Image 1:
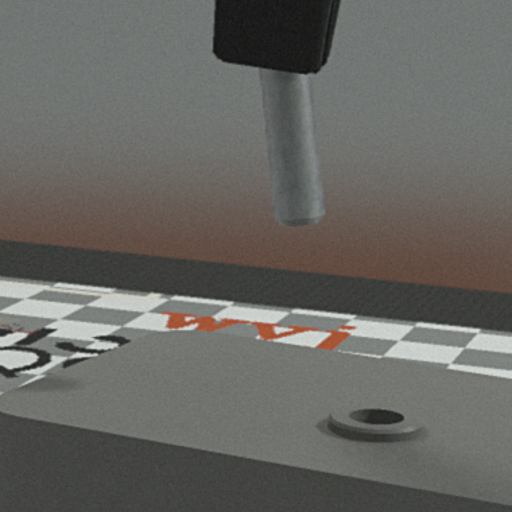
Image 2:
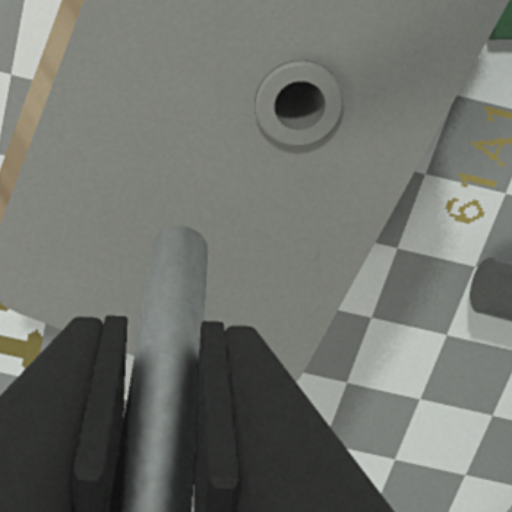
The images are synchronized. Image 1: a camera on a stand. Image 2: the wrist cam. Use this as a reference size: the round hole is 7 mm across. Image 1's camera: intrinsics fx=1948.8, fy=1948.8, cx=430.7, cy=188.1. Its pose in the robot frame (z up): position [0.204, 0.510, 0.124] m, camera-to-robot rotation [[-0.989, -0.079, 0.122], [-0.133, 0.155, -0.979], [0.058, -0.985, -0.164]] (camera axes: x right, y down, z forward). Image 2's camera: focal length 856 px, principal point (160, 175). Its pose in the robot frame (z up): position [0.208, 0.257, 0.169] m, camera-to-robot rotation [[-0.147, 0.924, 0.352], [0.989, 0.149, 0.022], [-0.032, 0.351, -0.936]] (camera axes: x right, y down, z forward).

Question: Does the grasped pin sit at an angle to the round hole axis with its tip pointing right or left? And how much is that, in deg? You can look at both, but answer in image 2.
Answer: 5 degrees right

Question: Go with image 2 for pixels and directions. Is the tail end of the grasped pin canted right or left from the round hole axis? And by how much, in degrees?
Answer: 5 degrees left

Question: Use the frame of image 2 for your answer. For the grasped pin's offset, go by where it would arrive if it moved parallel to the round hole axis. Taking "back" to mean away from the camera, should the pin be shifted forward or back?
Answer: forward

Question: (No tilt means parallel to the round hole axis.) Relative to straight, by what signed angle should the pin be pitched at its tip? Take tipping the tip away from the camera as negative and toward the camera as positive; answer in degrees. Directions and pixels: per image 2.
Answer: -8°

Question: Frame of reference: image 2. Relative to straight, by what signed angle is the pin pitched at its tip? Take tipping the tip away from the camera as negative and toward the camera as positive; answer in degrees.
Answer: +8°

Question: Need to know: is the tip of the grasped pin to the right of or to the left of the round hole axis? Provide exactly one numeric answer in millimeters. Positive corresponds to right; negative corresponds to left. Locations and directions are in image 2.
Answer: -17.8

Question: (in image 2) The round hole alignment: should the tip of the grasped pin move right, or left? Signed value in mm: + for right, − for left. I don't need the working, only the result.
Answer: +17.8
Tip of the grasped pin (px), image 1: (300, 223)
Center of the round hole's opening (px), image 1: (376, 416)
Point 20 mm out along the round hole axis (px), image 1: (385, 259)
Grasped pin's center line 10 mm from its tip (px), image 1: (292, 147)
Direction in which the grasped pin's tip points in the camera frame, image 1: [0.09, 0.99, 0.11]
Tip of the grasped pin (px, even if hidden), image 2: (180, 245)
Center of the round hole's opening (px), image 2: (299, 105)
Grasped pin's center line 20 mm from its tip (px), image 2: (167, 358)
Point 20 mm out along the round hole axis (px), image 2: (320, 153)
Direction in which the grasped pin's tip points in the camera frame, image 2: [0.08, -0.49, 0.87]
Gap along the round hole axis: 20.9 mm
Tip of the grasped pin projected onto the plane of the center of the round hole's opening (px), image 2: (182, 182)
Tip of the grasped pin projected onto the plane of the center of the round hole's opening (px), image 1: (292, 378)

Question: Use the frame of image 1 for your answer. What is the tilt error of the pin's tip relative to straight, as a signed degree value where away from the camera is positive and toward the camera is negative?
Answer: -3°
